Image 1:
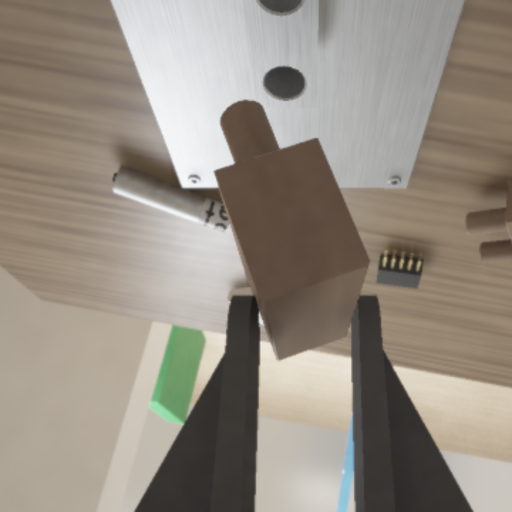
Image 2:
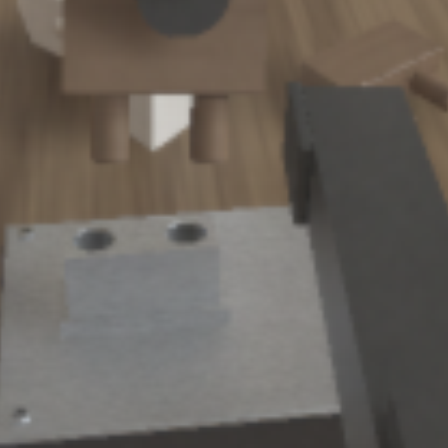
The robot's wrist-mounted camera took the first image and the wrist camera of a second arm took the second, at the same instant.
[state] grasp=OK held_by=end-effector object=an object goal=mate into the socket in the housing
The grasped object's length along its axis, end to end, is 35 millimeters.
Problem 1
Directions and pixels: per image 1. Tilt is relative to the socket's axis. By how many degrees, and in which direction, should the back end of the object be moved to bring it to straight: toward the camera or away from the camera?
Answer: 2°, toward the camera
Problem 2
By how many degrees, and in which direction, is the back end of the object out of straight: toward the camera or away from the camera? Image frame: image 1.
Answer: 2°, away from the camera
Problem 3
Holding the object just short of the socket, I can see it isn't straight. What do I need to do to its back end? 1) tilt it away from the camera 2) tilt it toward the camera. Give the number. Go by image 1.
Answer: 2
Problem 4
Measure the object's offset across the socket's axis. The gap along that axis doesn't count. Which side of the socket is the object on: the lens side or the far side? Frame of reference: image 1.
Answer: the far side
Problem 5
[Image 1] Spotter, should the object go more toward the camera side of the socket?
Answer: Yes
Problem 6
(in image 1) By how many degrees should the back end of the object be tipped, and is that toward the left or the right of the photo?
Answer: 21°, toward the left.
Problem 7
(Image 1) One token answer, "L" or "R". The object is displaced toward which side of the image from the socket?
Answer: L
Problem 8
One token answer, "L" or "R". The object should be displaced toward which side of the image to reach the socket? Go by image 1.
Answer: R
